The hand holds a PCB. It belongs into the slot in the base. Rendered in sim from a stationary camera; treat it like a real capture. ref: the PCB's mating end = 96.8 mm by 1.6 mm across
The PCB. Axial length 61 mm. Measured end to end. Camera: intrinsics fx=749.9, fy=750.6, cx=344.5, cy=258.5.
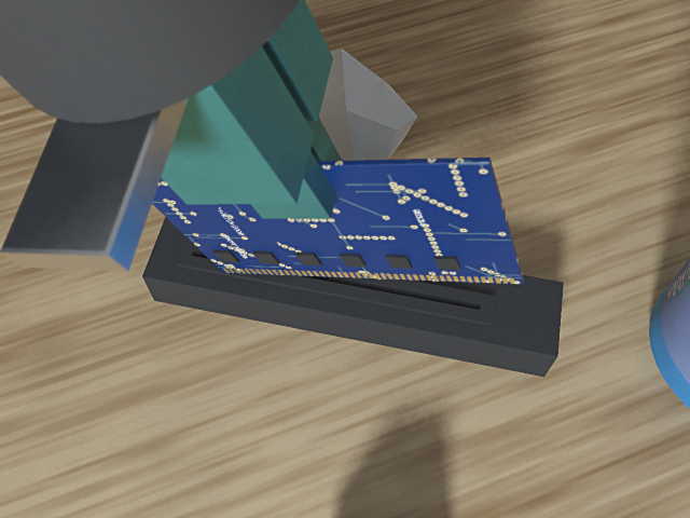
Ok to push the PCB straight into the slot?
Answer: Not yet. Swing the PCB's rear end 19 degrees right, pivoting on its lower end. Shift the PCB 9.1 mm left and 7.7 mm farther from the camera. Then guide it straight in.
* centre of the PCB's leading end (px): (362, 276)
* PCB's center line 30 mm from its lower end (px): (329, 228)
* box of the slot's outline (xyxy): [197, 251, 474, 308]
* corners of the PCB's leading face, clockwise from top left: (231, 269), (515, 279), (514, 284), (230, 273)
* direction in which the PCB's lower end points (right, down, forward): [0.32, 0.45, 0.83]
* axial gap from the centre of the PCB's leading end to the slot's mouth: 17.2 mm
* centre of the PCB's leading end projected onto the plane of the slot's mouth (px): (361, 300)
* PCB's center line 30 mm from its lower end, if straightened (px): (364, 223)
